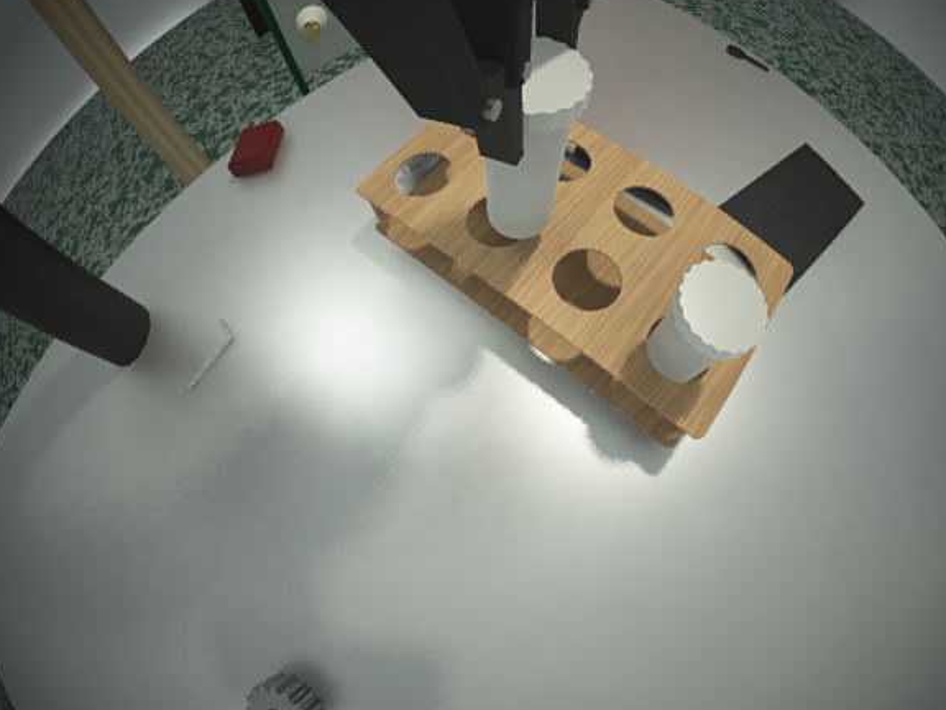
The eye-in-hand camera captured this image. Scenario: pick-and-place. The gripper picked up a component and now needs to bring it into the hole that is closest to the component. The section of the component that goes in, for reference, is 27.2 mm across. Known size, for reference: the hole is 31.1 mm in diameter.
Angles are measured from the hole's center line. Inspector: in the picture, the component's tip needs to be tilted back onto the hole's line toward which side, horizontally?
Right
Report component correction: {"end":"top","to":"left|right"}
{"end":"top","to":"left"}
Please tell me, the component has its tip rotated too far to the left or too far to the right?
Too far to the left.
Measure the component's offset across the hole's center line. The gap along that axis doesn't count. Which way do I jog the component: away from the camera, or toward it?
away
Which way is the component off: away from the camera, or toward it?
toward
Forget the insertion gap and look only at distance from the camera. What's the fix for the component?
Move it away from the camera.
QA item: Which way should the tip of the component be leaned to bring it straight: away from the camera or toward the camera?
The tip should be leaned 7° toward the camera.
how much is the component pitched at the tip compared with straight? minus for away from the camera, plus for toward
-7°
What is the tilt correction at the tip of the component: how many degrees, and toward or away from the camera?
7° toward the camera
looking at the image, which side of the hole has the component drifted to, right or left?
right
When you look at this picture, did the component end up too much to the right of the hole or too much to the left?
right
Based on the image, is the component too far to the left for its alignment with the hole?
No
